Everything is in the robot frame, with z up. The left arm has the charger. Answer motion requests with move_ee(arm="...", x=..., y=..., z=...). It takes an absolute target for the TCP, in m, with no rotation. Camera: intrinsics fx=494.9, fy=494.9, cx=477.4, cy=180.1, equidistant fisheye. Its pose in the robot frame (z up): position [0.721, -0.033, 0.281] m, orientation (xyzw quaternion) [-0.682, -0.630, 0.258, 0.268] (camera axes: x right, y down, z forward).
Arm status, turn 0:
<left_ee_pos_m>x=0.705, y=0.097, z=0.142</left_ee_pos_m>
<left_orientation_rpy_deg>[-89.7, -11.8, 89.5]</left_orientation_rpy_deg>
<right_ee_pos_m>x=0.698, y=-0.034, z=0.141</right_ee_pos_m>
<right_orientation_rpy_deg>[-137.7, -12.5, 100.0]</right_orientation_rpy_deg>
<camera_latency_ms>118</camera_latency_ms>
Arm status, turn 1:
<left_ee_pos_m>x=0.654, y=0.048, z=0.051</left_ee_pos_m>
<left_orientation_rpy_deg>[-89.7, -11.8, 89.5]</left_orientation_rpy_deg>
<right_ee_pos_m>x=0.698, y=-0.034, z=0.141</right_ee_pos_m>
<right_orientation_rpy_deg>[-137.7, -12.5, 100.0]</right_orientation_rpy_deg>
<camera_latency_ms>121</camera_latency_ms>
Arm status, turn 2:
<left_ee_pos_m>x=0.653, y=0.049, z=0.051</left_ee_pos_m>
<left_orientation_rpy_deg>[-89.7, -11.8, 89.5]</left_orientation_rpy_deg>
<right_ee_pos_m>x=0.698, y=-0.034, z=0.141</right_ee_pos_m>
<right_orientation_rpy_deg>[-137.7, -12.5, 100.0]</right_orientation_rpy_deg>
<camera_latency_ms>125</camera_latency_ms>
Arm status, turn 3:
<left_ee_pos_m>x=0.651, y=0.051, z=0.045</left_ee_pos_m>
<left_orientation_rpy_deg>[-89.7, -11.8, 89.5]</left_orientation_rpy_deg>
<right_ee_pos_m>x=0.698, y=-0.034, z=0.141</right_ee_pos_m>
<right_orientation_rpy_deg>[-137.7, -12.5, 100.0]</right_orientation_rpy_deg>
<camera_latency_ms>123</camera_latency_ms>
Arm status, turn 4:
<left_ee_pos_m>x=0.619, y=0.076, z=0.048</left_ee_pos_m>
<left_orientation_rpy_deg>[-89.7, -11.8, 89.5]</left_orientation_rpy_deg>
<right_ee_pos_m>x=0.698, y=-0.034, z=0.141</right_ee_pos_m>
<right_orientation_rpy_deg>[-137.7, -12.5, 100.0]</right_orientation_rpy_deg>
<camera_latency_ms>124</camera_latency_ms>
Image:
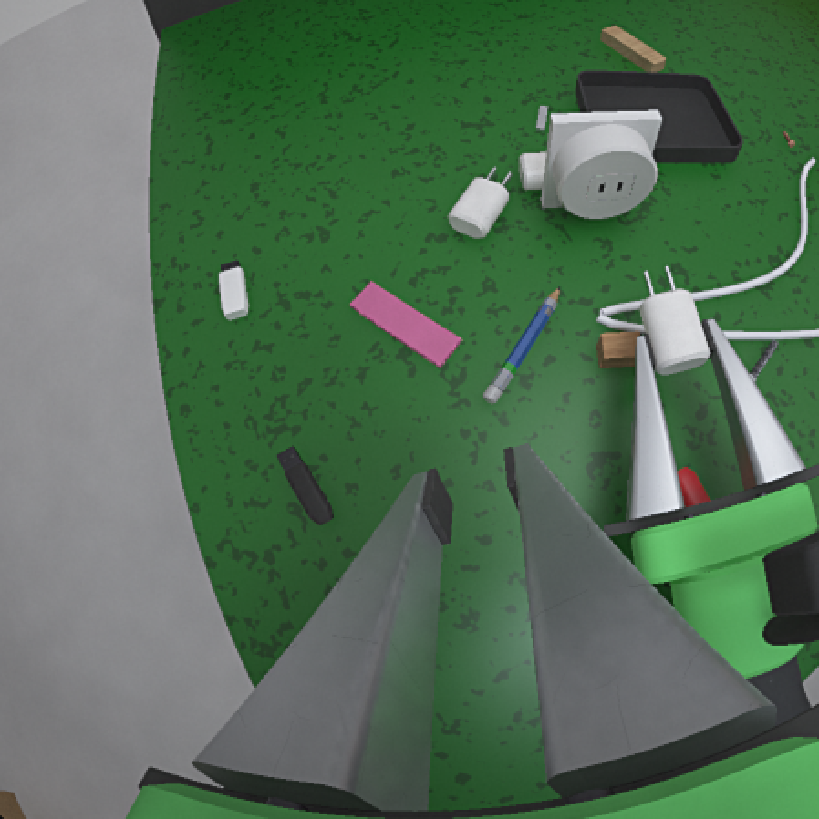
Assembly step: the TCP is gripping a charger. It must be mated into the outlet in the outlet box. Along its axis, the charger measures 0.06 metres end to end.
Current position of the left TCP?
x=0.619, y=0.076, z=0.048
